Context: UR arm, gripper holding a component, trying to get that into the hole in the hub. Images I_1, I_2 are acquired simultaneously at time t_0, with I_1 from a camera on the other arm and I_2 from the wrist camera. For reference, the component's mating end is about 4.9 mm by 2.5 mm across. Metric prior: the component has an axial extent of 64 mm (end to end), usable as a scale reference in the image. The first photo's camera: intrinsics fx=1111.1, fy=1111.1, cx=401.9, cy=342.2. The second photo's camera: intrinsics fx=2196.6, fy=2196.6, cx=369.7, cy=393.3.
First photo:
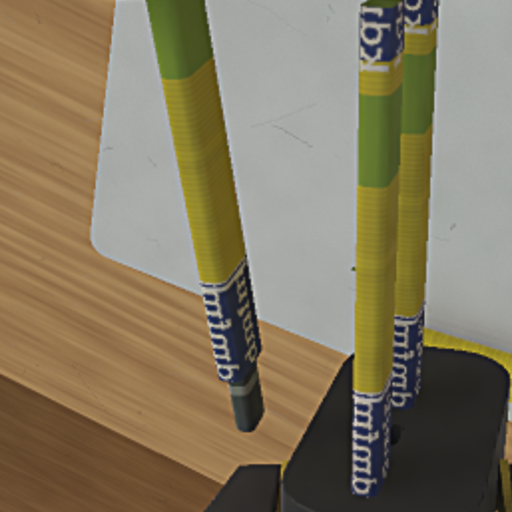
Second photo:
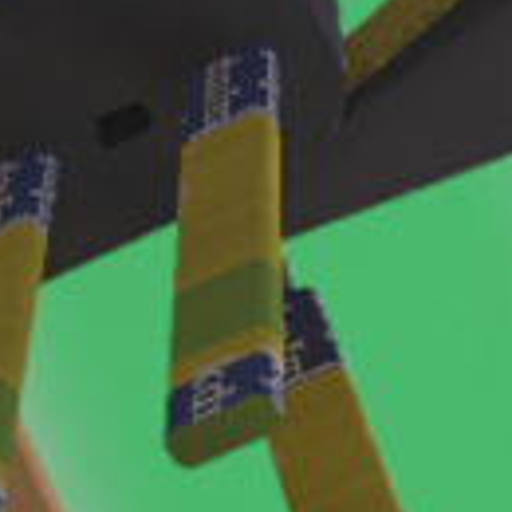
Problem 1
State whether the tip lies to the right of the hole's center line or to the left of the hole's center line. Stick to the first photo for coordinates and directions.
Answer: left

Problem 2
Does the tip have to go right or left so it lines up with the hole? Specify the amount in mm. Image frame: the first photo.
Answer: 18 mm right

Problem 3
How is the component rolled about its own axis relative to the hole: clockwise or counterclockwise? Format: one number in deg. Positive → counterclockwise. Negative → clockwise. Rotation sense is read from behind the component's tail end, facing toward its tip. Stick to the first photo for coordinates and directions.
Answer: -3.5

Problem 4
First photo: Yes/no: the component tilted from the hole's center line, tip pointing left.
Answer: no

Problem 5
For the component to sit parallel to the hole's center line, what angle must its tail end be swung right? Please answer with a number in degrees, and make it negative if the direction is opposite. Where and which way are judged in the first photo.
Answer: +6.3

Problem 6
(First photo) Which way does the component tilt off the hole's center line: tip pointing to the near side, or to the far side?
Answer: far side

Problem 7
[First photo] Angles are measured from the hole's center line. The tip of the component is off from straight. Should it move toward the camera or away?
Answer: toward

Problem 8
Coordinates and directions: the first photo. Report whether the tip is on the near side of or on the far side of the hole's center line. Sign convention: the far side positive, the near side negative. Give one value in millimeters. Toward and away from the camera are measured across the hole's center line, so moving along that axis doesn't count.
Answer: 0
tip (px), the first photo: [251, 421]
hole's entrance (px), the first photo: [389, 434]
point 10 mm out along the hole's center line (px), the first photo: [391, 364]
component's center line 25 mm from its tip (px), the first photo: [220, 246]
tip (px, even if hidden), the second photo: [258, 265]
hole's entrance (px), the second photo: [121, 125]
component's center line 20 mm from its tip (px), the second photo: [300, 383]
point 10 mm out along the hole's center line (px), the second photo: [115, 178]
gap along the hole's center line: 2 mm
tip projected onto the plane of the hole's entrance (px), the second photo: [258, 255]
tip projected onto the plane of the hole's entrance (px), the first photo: [251, 434]

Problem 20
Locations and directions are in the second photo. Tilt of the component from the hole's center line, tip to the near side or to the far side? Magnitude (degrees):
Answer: 0.9 degrees to the far side

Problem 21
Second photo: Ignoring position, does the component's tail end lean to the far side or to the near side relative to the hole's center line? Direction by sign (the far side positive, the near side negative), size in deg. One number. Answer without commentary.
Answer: -0.9

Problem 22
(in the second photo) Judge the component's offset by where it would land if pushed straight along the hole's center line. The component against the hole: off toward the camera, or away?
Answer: away

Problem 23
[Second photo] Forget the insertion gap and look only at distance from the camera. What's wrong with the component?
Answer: Too far from the camera.
